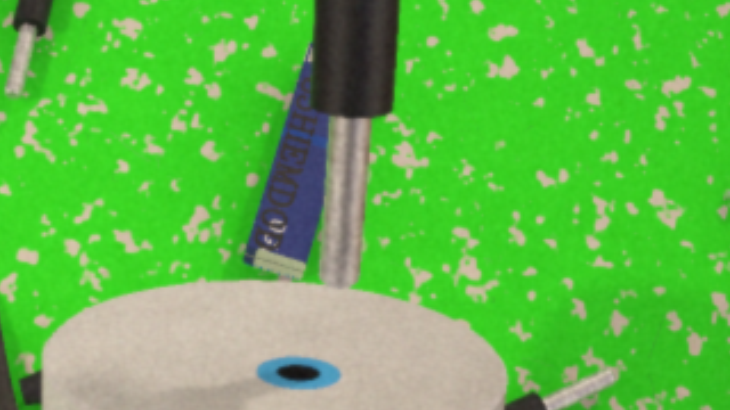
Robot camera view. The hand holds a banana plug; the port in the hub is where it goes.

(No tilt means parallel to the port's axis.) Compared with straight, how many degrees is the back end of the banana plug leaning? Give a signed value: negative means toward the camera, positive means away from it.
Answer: -7°

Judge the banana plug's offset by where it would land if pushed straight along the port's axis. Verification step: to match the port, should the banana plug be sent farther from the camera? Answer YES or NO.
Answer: NO

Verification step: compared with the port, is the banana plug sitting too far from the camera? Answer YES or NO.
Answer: YES

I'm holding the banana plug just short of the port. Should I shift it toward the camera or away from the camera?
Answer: I should shift it toward the camera.

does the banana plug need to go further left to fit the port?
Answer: yes

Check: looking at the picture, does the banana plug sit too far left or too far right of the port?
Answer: Too far right

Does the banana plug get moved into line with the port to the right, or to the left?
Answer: left
